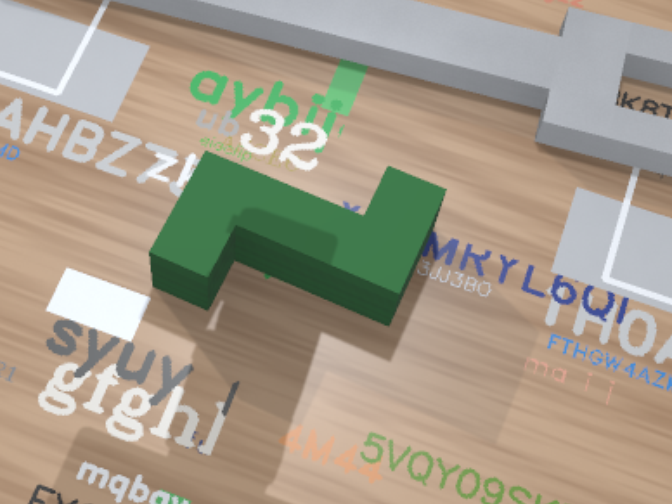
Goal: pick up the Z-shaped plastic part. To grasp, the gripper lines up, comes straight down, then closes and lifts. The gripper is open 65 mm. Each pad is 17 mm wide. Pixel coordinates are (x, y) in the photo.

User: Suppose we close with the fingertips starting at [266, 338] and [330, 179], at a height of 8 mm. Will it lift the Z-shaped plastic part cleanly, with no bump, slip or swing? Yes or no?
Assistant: Yes
